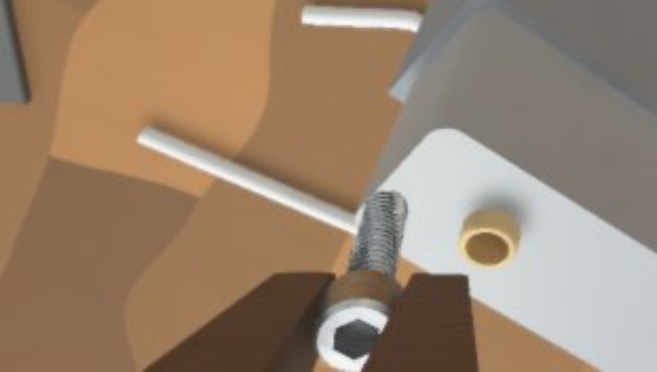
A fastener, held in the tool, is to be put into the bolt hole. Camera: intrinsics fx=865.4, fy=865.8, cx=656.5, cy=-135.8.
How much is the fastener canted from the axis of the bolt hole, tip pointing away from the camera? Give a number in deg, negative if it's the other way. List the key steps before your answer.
If it were straight, the fastener would be seen about 47° from end-on
It's seen about 35° from end-on
Its back end leans 47 - 35 = 12° towards the camera, so its tip points away from the camera
Answer: 12
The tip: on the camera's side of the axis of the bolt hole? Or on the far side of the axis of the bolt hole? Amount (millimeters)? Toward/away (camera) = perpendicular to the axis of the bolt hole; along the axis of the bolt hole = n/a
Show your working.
Tip at (386,208), bolt hole at (487,249)
Gap along the axis ≈ 9.9 mm
Pushed straight in, it lands at (406,156)
Its miss has a component of 70.1 px towards the camera
Scale that way ≈ 5.09 px/mm
Offset = 70.1 / 5.09 = 13.8 mm
Answer: Camera's side, 13.8 mm
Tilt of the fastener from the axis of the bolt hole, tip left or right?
Left
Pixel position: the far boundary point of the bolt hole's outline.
(481,264)
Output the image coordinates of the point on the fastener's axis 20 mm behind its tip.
(361,317)
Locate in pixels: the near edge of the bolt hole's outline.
(492,233)
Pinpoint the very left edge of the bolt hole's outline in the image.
(465,243)
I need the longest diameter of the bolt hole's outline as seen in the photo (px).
44 px
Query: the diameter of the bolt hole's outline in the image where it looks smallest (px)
32 px
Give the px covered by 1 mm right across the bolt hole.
6.6
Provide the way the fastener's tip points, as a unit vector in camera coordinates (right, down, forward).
[-0.16, -0.23, 0.96]
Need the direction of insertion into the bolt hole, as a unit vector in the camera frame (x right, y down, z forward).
[0.01, -0.39, 0.92]
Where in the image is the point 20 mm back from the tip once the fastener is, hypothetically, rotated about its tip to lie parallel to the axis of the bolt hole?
(332,342)
